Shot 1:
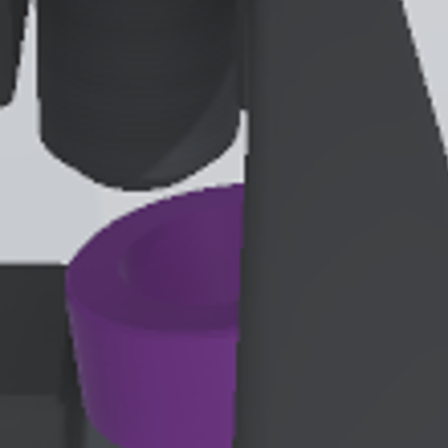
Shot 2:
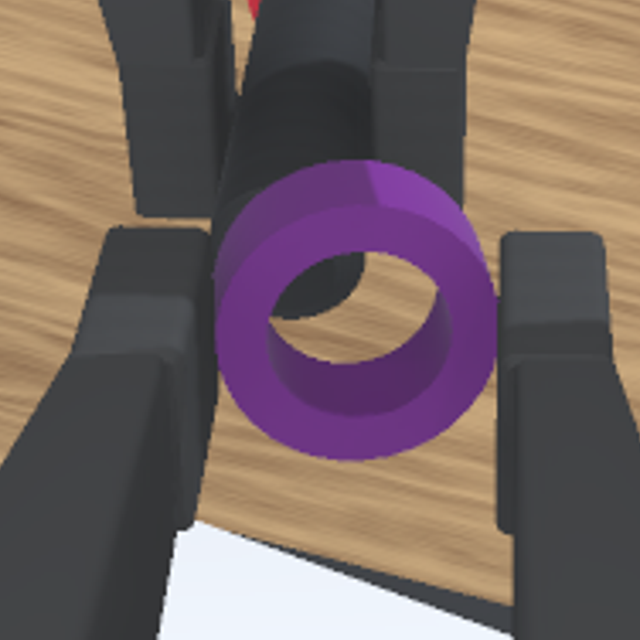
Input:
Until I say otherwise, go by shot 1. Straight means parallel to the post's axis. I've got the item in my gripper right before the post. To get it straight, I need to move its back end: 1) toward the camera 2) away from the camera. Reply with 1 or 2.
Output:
2

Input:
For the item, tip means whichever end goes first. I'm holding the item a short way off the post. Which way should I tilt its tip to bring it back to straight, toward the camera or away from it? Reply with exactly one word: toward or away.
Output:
toward

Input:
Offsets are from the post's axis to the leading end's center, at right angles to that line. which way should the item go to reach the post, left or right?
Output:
left

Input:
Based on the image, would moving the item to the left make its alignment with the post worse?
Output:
No

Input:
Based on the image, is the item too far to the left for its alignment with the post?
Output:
No

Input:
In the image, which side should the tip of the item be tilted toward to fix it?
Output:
Right

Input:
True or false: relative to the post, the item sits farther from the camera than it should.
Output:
False
